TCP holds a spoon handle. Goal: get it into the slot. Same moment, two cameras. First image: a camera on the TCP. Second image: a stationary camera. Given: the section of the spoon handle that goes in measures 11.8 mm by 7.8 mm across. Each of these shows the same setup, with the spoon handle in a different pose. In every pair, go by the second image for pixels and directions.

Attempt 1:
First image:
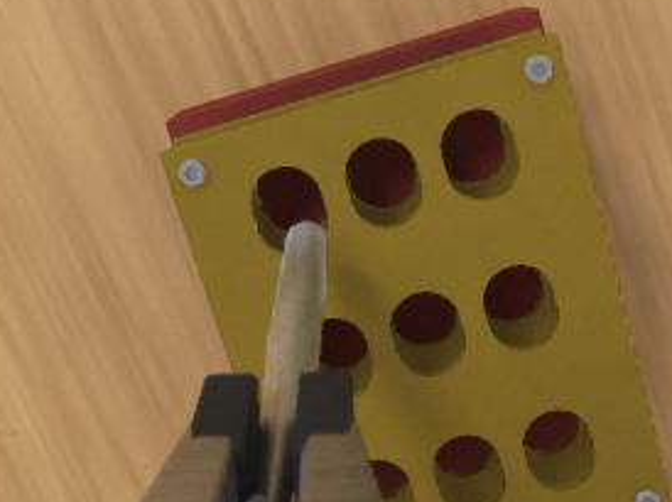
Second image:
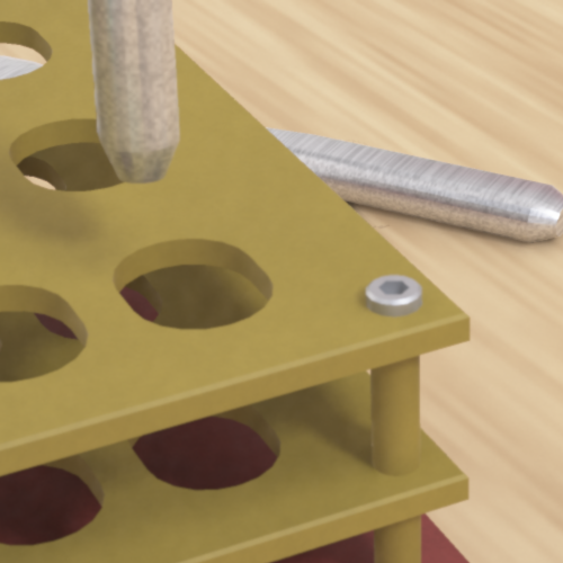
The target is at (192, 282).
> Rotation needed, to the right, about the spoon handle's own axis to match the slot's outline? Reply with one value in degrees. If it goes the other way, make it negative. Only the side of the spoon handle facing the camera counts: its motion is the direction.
15
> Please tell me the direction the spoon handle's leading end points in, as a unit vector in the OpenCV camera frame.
[0.04, 0.93, 0.38]

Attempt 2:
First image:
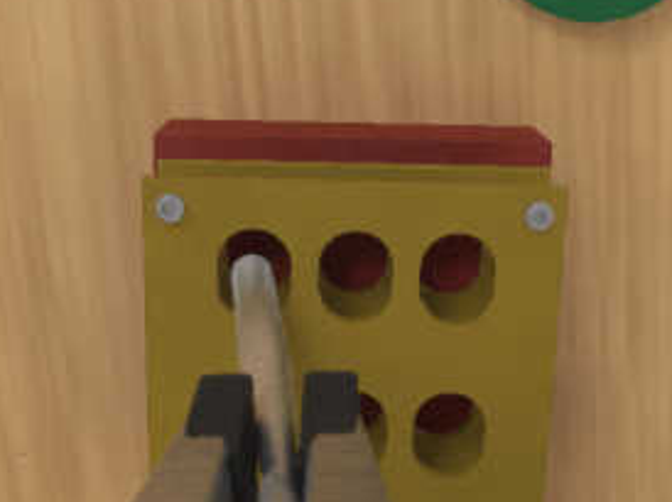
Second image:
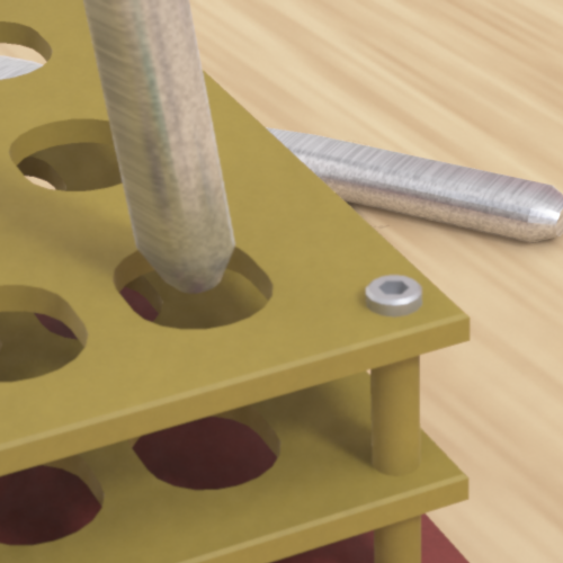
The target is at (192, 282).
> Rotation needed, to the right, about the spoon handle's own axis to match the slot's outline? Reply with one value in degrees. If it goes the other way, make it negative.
-12
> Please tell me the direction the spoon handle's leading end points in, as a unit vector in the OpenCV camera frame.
[0.15, 0.84, 0.52]

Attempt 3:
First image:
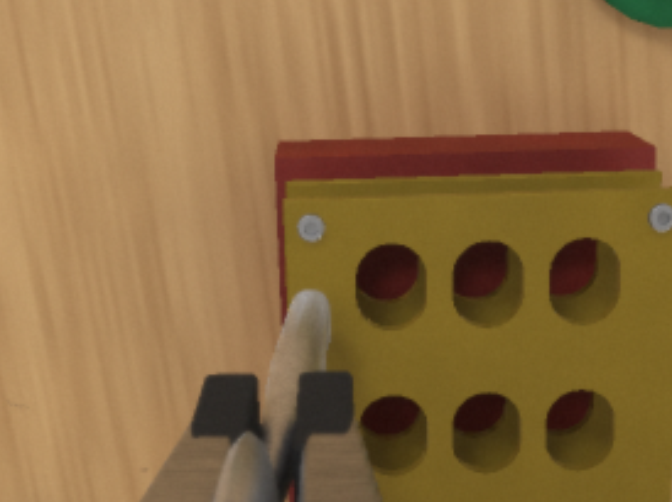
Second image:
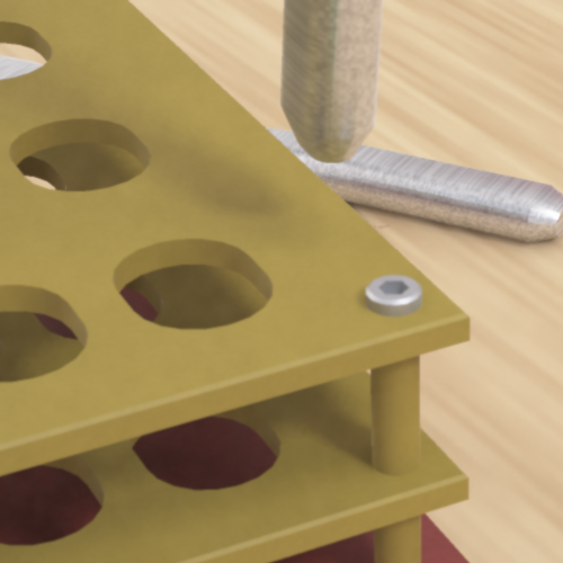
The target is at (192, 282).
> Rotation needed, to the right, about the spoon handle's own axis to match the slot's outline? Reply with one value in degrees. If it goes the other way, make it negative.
-1
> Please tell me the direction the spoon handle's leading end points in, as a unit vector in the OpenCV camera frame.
[-0.03, 0.83, 0.55]

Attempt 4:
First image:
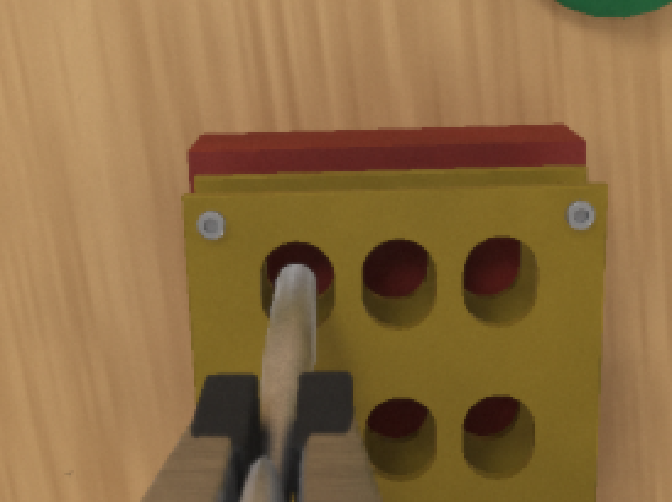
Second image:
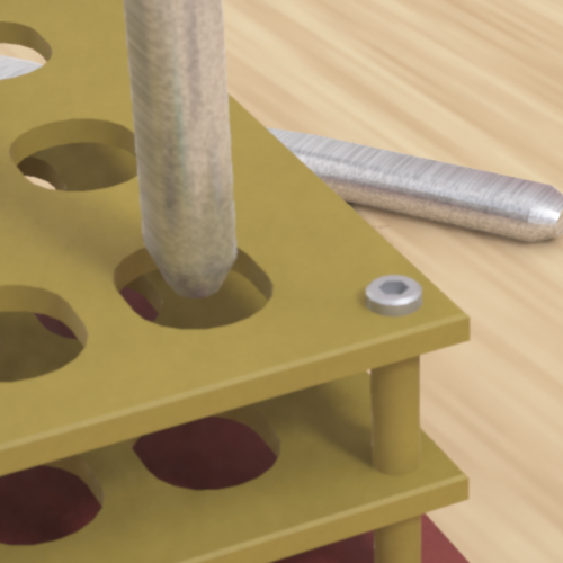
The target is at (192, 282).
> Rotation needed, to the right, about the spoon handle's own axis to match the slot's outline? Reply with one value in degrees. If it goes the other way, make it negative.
0
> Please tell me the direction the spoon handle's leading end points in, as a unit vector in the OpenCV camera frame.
[0.04, 0.86, 0.51]

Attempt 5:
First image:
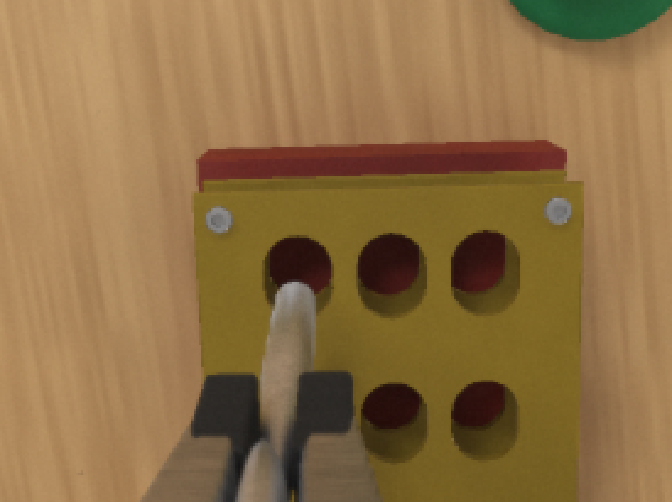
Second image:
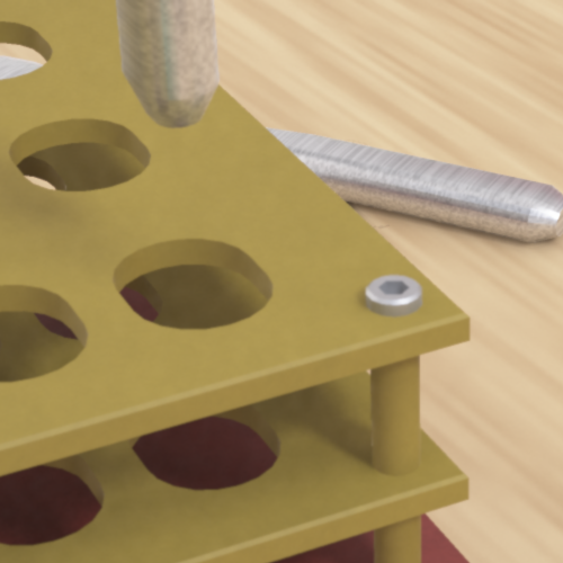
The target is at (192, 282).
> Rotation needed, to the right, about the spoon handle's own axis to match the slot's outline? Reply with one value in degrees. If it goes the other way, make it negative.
0
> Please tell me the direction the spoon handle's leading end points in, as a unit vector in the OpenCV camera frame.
[0.05, 0.86, 0.51]
